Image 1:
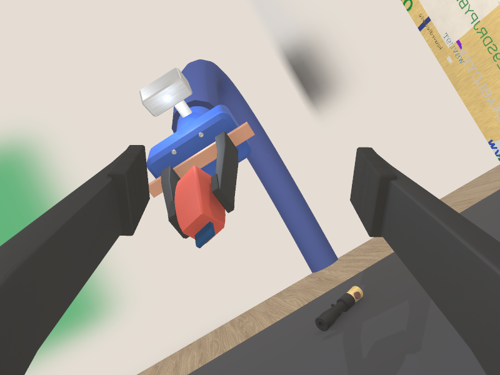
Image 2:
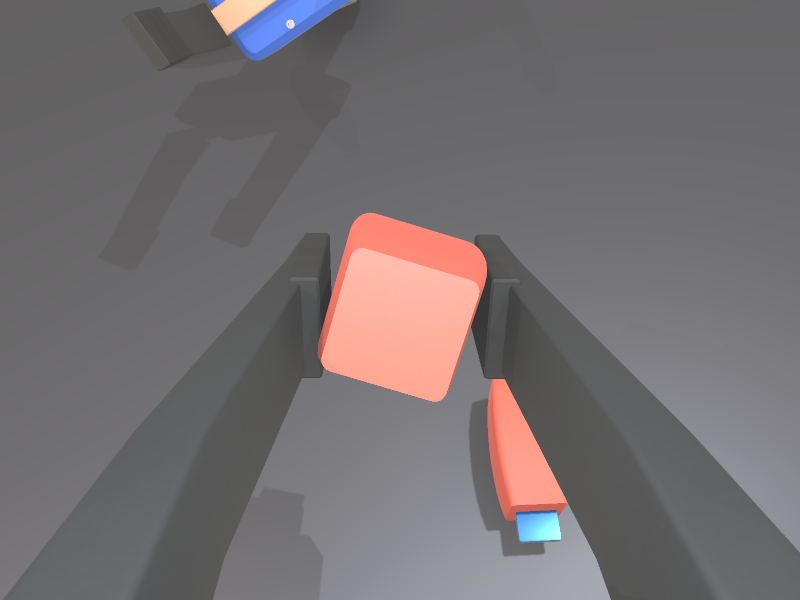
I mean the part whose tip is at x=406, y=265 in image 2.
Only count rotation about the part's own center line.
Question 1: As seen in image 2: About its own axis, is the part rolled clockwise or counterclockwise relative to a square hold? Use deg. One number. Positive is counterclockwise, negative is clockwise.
-16
